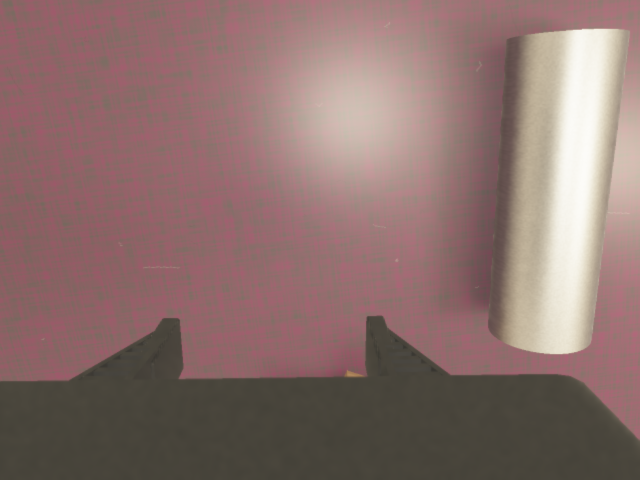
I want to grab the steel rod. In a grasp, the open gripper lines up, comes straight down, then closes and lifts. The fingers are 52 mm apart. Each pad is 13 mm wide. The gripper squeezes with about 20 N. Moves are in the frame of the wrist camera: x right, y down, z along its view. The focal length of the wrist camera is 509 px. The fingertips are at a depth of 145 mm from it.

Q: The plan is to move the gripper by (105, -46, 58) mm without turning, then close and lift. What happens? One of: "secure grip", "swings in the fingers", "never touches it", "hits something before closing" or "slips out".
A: secure grip

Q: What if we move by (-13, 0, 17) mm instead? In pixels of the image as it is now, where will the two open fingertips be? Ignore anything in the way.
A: (156, 332) and (321, 330)

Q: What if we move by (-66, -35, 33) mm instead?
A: (19, 222) and (169, 221)

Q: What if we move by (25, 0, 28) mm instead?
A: (277, 326) and (430, 324)

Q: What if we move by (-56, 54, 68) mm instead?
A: (91, 440) and (216, 438)

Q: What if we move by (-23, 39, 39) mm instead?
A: (148, 429) and (293, 427)

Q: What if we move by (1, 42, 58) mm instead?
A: (223, 418) and (354, 416)

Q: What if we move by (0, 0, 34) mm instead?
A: (209, 323) and (357, 321)
